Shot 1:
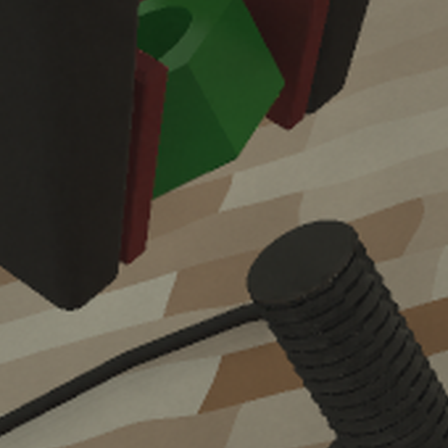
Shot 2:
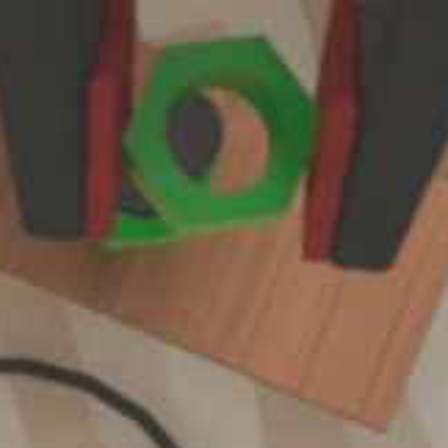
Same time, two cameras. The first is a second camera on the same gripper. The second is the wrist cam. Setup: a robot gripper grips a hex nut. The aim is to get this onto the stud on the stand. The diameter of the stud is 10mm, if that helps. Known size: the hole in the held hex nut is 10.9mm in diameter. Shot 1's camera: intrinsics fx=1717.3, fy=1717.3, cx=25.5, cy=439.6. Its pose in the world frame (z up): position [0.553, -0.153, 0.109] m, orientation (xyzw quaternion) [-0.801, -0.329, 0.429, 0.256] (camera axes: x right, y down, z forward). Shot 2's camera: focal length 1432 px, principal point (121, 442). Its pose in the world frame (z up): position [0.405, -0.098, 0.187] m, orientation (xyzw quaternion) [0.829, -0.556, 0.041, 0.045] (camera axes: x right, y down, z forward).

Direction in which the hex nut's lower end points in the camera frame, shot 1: [0.50, 0.72, 0.48]
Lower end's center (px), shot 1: (178, 140)
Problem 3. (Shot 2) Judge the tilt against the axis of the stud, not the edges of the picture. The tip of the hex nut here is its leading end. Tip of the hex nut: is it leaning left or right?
Right.
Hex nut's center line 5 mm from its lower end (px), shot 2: (219, 137)
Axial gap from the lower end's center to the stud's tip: 13.2 mm
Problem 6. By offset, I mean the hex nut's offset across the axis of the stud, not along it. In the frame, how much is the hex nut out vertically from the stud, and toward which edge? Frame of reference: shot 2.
3.9 mm, toward the bottom edge
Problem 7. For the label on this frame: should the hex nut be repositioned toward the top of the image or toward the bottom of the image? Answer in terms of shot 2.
Top
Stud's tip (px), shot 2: (179, 131)
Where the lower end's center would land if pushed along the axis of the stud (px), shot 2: (188, 169)
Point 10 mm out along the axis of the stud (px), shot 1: (241, 160)
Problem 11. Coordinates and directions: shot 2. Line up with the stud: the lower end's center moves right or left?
Left
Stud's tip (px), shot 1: (298, 257)
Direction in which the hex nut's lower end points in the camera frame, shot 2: [-0.08, -0.03, 1.00]
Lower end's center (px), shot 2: (211, 146)
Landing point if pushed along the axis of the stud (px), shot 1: (255, 267)
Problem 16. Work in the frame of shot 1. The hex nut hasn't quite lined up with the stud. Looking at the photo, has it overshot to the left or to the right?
It has overshot to the left.
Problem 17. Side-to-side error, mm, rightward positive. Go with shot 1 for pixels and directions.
-3.4 mm
